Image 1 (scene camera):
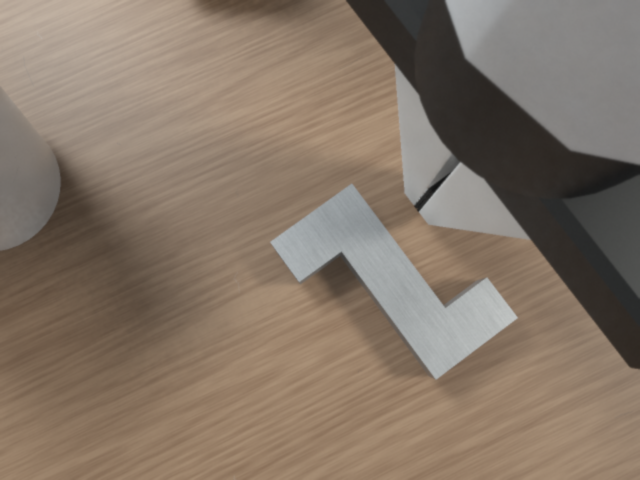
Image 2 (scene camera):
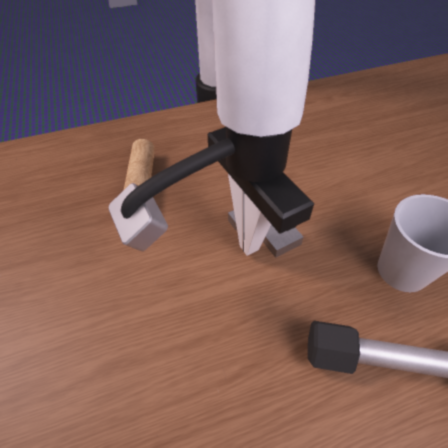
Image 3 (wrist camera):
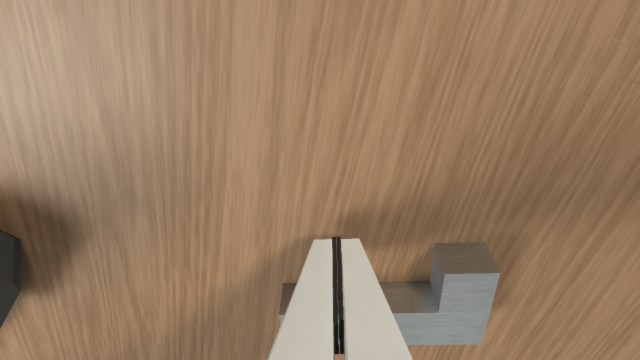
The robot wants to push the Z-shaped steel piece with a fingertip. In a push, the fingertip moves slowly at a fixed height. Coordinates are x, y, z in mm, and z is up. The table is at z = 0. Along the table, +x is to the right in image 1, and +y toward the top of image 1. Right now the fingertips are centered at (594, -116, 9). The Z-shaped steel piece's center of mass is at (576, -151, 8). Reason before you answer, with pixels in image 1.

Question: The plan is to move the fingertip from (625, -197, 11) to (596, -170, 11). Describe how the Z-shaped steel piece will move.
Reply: Center of mass: (390, 281)
Path: (514, 395) to (441, 326)
The line of the push goes through the center of mass.
That leaves almost no lever to turn it.
Answer: It slides along with almost no turn.
